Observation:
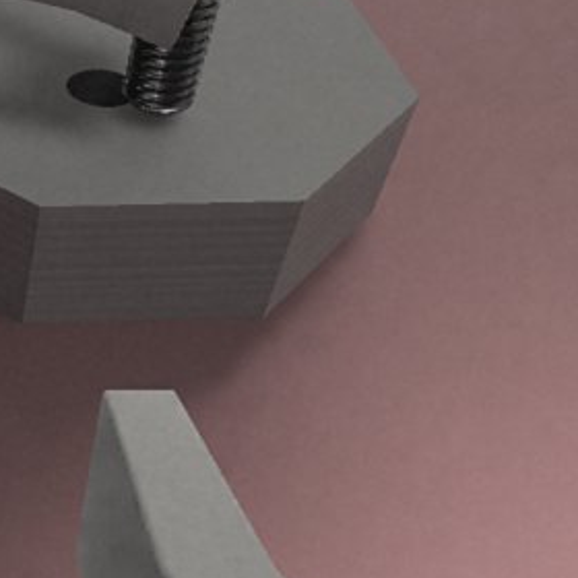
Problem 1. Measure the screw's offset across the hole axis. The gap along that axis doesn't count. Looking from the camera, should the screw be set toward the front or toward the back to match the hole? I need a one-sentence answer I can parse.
It should be set toward the back.
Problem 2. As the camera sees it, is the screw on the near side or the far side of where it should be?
the near side
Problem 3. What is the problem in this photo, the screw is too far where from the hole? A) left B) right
B
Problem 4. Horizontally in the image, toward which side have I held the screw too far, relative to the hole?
The right.
